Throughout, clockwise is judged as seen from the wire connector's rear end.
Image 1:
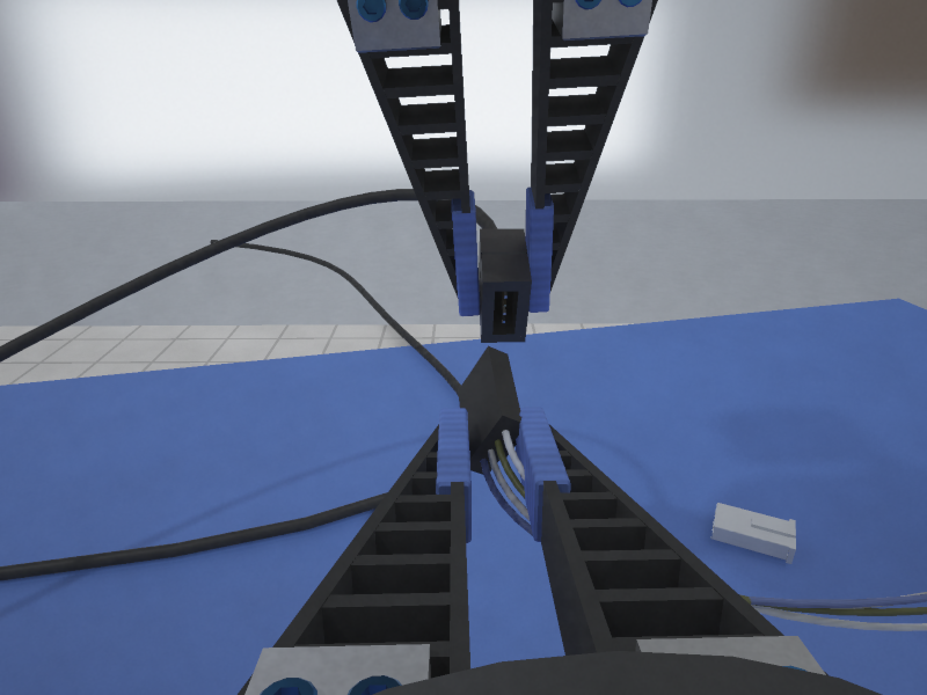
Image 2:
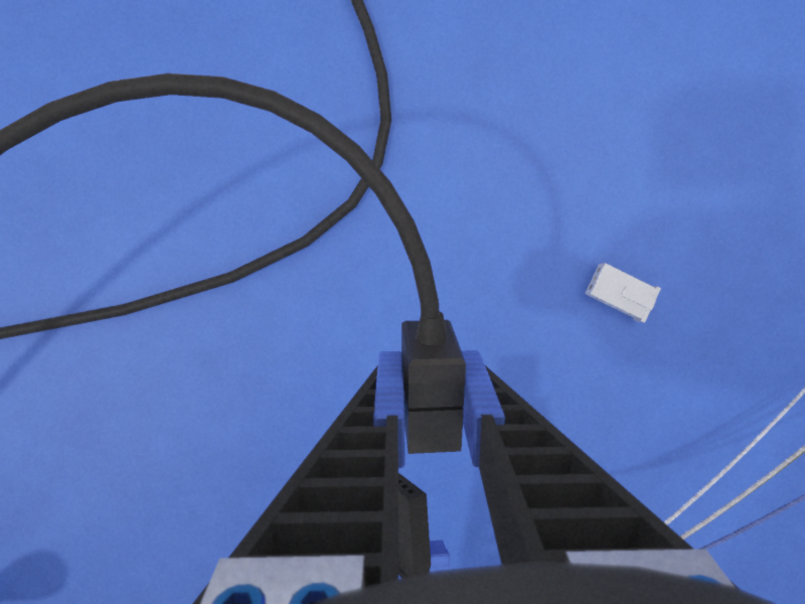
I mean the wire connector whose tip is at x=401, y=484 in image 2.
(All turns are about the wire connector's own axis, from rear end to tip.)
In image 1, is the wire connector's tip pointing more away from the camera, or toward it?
Away
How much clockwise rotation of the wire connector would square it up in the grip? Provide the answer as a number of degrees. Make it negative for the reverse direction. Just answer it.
-29
